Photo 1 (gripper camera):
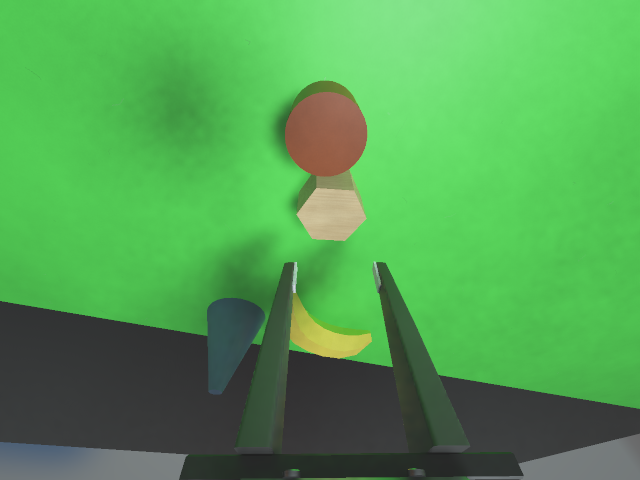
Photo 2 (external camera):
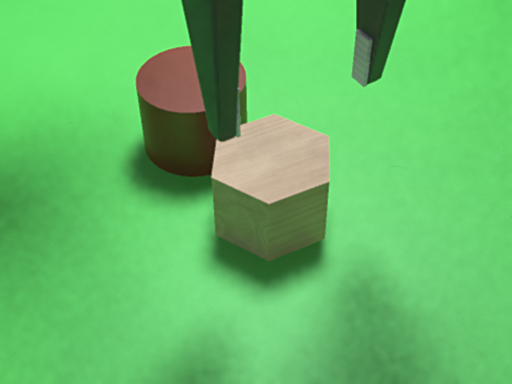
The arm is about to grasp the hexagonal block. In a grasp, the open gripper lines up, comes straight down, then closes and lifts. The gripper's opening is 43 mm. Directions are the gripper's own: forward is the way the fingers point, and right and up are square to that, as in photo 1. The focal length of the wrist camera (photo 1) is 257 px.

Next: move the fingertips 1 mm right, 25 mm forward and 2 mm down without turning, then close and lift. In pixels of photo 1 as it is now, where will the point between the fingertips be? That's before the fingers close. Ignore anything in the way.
[334, 239]

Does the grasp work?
No.
